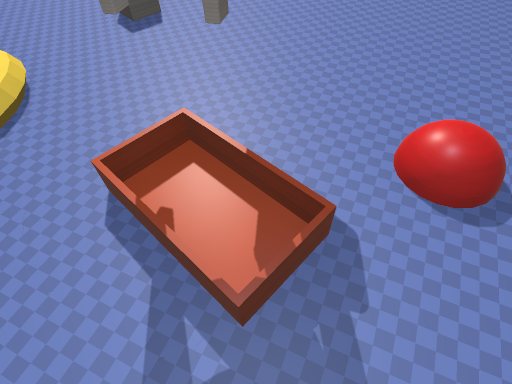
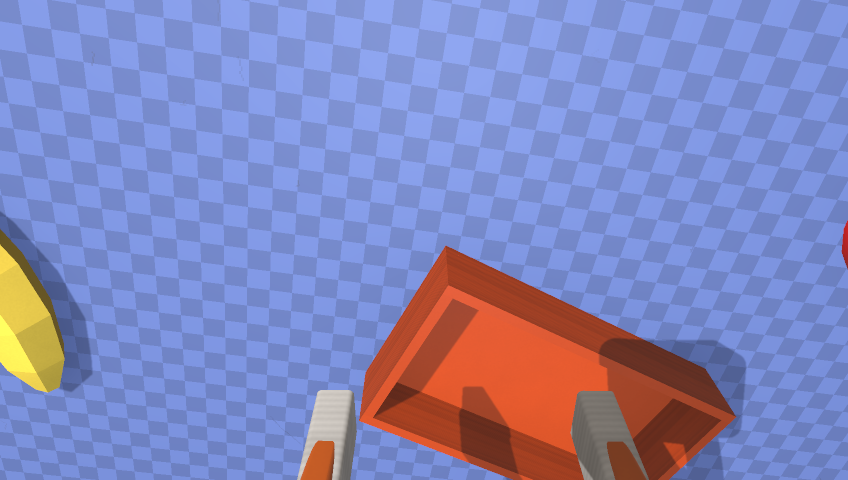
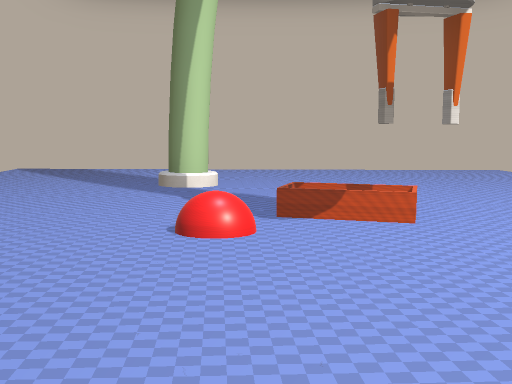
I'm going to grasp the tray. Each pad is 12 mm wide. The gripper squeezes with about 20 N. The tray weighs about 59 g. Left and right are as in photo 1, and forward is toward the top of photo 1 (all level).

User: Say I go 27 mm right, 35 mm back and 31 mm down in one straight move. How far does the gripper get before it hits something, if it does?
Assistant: All the way
